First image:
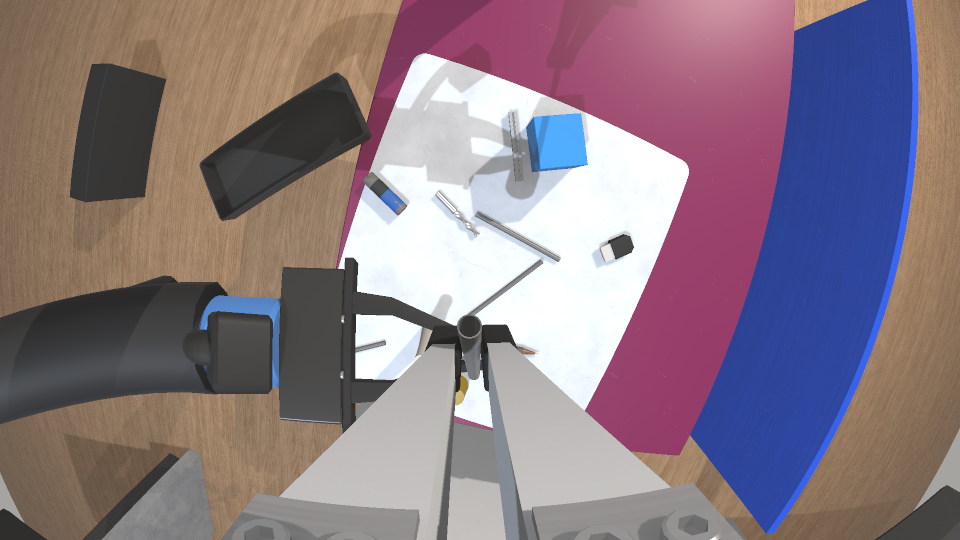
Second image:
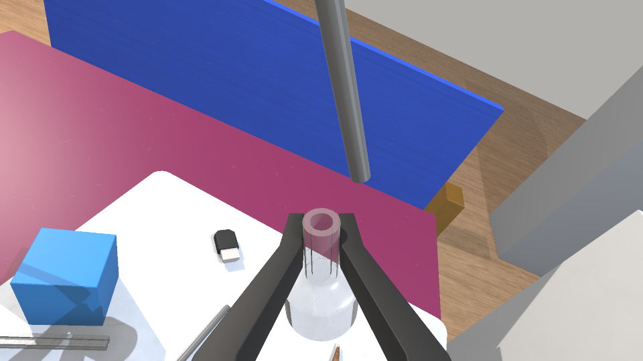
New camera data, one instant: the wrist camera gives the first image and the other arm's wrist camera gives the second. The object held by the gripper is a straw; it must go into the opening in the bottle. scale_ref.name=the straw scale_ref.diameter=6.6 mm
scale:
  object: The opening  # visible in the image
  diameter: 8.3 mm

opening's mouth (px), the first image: (468, 350)
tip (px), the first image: (473, 374)
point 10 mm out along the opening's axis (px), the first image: (468, 351)
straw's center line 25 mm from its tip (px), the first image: (473, 369)
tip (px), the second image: (360, 176)
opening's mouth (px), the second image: (321, 221)
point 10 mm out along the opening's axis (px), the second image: (321, 201)
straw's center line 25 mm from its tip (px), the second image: (348, 111)
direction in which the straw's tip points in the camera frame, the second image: [0.20, 0.73, 0.66]
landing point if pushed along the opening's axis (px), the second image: (356, 215)
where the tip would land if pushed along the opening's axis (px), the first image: (473, 371)

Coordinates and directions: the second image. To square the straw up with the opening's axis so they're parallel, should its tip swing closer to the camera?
yes

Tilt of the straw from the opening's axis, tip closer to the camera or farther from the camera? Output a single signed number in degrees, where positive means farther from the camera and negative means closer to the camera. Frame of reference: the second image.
+2

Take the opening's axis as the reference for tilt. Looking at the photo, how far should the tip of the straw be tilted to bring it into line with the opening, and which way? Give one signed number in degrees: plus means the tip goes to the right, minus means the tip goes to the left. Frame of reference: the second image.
-12°

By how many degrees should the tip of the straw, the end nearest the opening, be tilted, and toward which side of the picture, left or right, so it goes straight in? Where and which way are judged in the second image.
12° to the left

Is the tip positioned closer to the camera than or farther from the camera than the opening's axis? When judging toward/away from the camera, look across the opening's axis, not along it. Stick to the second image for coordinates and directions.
farther

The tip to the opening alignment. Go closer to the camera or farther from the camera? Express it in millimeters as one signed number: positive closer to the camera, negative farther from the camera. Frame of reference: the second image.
+4

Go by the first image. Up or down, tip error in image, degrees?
Down 12°
